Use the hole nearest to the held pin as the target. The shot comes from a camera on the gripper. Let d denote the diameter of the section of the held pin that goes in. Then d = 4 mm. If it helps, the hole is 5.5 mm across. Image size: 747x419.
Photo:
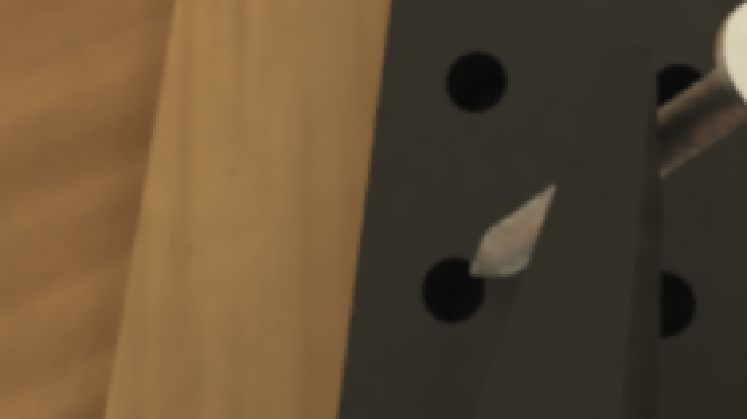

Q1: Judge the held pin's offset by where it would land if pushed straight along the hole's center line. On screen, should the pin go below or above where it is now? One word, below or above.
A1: below
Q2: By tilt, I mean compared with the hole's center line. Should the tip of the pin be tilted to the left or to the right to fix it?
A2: The tip should be tilted to the right.
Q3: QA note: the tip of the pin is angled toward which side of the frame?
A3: Left
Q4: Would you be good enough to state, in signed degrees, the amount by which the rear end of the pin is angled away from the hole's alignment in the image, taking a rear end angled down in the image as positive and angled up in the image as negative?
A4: -11°
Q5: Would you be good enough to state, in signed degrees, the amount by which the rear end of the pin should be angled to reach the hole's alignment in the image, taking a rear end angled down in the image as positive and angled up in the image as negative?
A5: +11°
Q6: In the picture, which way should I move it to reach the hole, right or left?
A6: left
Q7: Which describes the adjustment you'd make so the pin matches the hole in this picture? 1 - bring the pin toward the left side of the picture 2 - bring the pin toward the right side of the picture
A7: 1
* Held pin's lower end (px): (473, 271)
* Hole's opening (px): (453, 289)
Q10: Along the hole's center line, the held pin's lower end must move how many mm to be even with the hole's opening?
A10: Can't tell exactly from nearly end-on: probably 0 to 8 mm. A side view would help.
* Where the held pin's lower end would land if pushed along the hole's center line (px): (476, 273)
